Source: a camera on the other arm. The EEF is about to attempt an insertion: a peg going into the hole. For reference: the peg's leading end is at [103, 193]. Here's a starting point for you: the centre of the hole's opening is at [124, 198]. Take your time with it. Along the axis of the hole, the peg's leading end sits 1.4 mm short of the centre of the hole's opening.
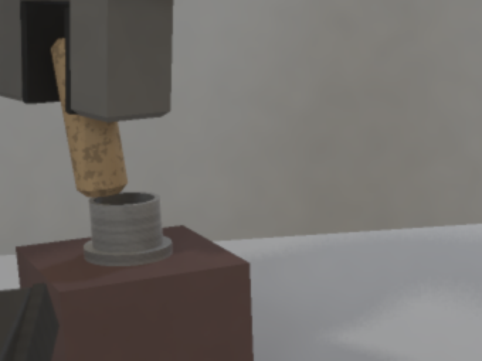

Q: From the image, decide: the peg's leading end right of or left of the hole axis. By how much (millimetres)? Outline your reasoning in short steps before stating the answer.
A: Tip at [103, 193], hole at [124, 198]
Gap along the axis ≈ 1.4 mm
Pushed straight in, it lands at [104, 200]
Its miss has a component of 20.3 px left
Scale that way ≈ 4.46 px/mm
Offset = 20.3 / 4.46 = 4.6 mm
Answer: left, 4.6 mm
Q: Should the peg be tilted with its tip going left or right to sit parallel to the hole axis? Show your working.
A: Tip at [103, 193]
10 mm back along its center line: [96, 150]
If it were straight, that would be at [100, 150]
The difference has a component of 4.1 px left
At about 4.54 px/mm, that's 4.1 / 4.54 = 0.9 mm
Its top leans asin(0.9 / 10) = 5° that way, so its tip points right
Answer: left
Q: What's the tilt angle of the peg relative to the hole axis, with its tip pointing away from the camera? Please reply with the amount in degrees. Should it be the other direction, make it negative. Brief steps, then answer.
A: Tip at [103, 193]
10 mm back along its center line: [96, 150]
If it were straight, that would be at [100, 150]
The difference has a component of 0.4 px away from the camera
At about 0.69 px/mm, that's 0.4 / 0.69 = 0.6 mm
Its top leans asin(0.6 / 10) = 3° that way, so its tip points toward the camera
Answer: -3
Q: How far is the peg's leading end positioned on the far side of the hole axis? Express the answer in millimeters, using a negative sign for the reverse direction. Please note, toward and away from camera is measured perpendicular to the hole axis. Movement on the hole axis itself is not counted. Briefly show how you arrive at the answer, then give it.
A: Tip at [103, 193], hole at [124, 198]
Gap along the axis ≈ 1.4 mm
Pushed straight in, it lands at [104, 200]
Its miss has a component of 0.2 px toward the camera
Scale that way ≈ 0.88 px/mm
Offset = 0.2 / 0.88 = 0.2 mm
Answer: -0.2
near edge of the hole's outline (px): [125, 204]
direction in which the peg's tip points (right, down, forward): [0.11, 0.96, 0.26]
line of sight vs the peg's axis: 82 degrees
